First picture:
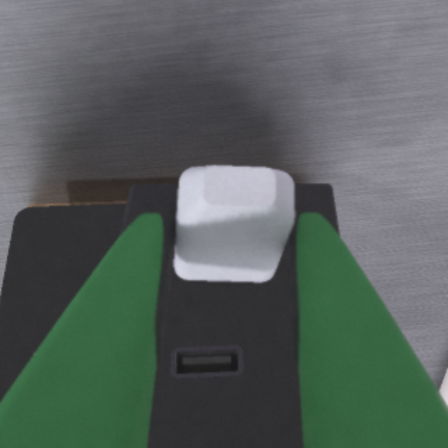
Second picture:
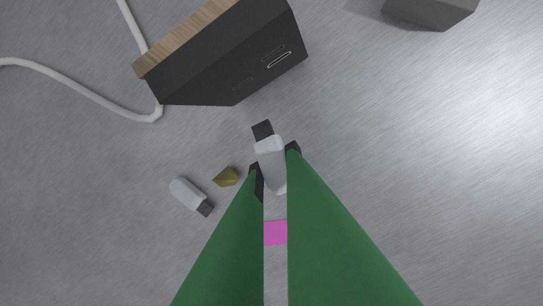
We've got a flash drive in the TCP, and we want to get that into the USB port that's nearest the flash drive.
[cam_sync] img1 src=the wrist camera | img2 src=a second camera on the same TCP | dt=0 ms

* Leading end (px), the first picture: [221, 272]
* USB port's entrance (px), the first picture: [206, 361]
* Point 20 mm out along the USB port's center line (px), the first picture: [203, 301]
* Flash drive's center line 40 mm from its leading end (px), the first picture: [236, 198]
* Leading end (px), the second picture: [260, 123]
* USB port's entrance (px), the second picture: [242, 83]
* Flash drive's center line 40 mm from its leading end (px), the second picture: [282, 183]
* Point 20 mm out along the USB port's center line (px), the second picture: [258, 112]
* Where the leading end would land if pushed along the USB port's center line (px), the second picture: [239, 86]
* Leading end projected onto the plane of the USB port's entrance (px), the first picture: [223, 353]
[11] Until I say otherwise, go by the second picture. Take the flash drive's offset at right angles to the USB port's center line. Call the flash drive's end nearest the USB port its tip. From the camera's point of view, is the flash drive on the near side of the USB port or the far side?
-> The far side.
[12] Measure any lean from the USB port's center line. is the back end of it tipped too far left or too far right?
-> left
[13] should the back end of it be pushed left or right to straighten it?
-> right
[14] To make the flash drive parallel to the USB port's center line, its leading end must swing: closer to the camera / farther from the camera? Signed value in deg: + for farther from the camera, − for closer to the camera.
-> -20
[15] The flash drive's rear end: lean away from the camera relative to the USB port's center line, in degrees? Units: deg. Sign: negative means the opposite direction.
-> -20
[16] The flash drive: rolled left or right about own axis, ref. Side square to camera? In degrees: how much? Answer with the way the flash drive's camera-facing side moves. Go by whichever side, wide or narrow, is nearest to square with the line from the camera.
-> Left, 15°
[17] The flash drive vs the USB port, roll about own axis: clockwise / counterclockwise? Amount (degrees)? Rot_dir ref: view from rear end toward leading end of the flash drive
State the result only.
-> Clockwise, 2°
